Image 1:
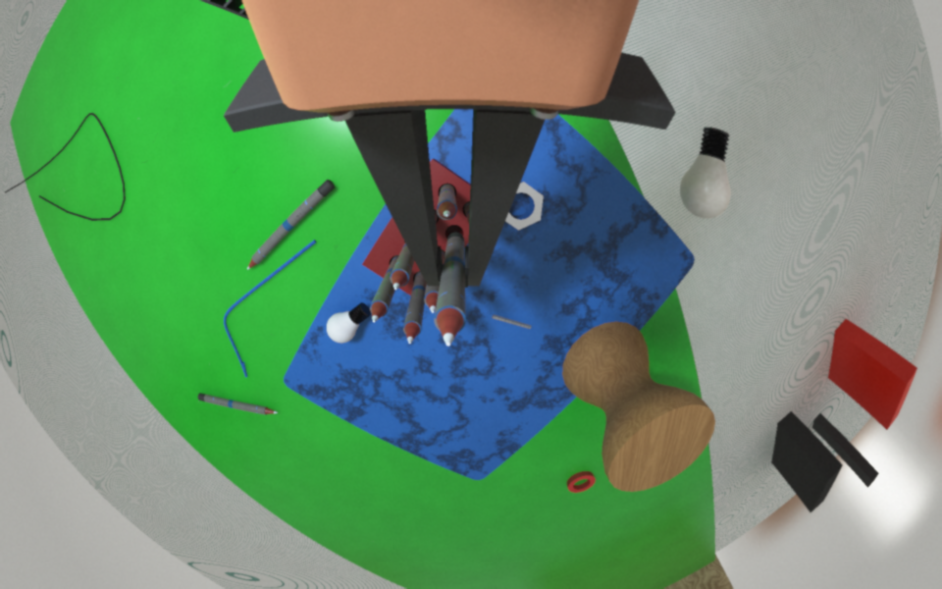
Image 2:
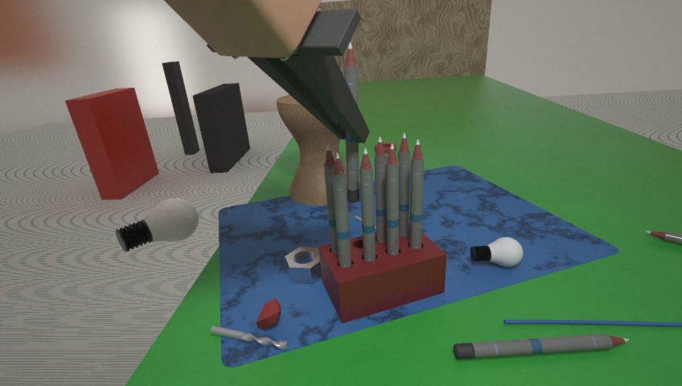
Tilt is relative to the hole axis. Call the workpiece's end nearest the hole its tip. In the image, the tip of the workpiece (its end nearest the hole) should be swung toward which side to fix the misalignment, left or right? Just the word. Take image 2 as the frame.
right
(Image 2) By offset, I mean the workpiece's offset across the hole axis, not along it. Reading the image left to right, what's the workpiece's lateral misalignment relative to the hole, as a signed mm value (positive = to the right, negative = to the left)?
-3.6 mm
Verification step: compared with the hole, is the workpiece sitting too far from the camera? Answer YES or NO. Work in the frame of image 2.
NO
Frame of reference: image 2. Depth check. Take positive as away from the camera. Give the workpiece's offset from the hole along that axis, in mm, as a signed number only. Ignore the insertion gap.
-4.8
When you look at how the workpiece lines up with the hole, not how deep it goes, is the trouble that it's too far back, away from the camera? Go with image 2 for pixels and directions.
No
